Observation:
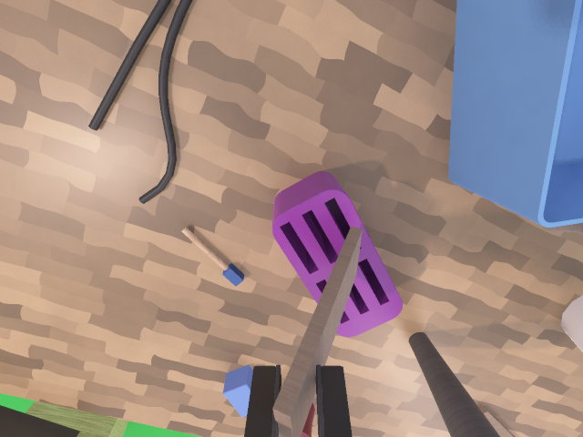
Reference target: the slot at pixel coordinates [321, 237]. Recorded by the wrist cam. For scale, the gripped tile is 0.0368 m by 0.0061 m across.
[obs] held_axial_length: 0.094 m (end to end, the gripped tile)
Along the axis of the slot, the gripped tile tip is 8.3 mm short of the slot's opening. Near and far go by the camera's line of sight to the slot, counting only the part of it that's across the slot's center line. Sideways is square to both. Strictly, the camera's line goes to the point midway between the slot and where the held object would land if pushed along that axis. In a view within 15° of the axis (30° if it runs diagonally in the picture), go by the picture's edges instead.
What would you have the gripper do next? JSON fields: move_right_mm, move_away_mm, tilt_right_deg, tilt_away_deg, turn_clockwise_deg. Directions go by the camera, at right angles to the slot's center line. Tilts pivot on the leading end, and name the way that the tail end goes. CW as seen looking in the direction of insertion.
{"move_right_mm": -14.4, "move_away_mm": -11.6, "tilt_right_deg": 31, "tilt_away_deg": -6, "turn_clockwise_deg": -30}
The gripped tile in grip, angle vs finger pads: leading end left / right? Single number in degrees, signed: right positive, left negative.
23
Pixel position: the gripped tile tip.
(353, 251)
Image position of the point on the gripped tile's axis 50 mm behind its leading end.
(325, 325)
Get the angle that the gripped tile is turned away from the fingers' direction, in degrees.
24°
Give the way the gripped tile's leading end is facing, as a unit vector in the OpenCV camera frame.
[0.39, -0.58, 0.71]
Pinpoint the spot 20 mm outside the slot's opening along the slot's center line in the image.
(326, 254)
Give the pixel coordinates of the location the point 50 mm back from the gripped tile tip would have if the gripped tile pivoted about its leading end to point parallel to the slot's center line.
(382, 309)
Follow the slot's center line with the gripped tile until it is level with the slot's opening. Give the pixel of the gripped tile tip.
(350, 245)
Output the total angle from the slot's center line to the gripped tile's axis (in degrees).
31°
